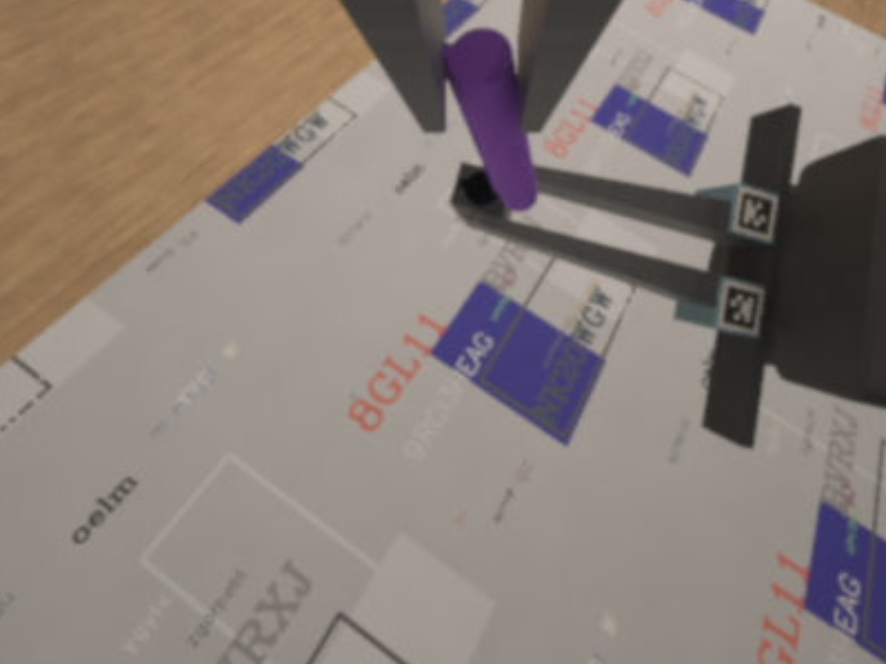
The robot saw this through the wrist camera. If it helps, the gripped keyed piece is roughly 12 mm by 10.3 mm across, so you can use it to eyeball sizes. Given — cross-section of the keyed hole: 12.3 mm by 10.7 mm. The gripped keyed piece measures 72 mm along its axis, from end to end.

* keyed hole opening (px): (481, 188)
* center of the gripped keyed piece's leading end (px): (519, 194)
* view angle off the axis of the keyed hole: 11°
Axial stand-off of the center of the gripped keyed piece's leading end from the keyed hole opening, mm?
Unclear when looking along the axis: probably 2 to 19 mm. A side view would help.
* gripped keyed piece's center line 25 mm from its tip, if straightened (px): (521, 175)
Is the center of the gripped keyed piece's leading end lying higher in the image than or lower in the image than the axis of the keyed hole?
lower
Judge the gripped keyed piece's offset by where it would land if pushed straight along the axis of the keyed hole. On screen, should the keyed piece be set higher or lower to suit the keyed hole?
higher
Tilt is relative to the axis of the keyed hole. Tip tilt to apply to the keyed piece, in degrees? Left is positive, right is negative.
+6°
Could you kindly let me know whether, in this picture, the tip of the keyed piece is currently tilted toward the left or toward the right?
The tip is tilted toward the right.
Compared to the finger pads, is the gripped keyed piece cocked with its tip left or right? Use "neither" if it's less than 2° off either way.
right
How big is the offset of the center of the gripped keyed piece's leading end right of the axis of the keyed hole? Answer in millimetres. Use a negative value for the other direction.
11.2
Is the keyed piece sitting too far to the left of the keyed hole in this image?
No
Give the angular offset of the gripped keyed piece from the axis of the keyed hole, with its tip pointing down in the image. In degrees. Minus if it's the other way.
8
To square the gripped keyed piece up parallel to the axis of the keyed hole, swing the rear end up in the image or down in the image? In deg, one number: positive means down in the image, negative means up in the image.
8
